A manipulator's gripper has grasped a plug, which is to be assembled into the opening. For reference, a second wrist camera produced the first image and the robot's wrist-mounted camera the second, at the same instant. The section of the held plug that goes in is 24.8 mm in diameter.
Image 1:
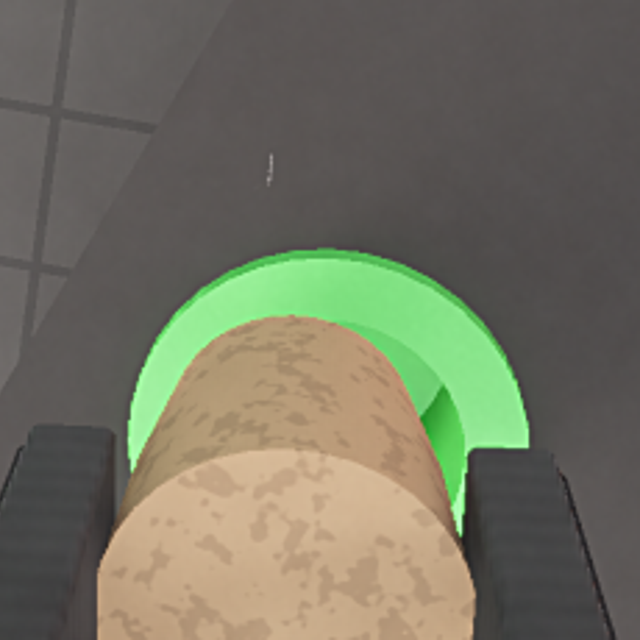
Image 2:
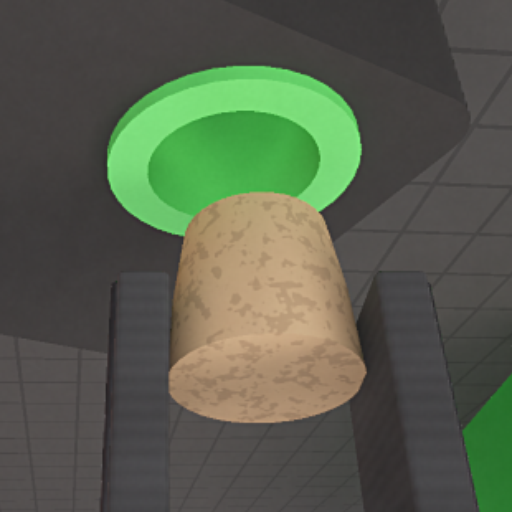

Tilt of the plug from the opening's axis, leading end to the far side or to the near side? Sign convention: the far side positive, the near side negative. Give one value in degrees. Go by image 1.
-4
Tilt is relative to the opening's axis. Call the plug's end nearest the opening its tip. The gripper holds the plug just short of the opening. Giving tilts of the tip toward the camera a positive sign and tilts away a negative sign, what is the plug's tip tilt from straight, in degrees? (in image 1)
+4°
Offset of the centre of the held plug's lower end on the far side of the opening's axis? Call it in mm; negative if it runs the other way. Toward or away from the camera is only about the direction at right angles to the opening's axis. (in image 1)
-6.0
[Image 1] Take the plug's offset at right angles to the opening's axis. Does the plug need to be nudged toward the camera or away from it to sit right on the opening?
Away from it
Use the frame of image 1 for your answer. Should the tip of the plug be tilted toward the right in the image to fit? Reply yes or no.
yes
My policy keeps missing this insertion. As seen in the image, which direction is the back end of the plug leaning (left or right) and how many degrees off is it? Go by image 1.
Right, 3 degrees
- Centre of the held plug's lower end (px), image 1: (291, 428)
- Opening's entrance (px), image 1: (326, 450)
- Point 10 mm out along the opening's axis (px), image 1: (322, 509)
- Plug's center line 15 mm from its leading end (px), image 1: (287, 539)
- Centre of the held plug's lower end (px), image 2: (254, 238)
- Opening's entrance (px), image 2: (233, 170)
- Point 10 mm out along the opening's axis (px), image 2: (239, 226)
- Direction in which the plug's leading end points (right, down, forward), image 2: [0.00, -0.84, 0.54]
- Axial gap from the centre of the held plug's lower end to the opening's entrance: 8.1 mm
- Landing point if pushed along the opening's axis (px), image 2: (250, 194)
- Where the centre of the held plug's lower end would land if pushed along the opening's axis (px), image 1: (296, 385)
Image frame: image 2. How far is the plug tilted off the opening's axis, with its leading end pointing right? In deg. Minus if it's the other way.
+2
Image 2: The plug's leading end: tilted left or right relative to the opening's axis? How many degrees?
2° right
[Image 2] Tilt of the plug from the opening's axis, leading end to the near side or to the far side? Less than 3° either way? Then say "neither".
Far side
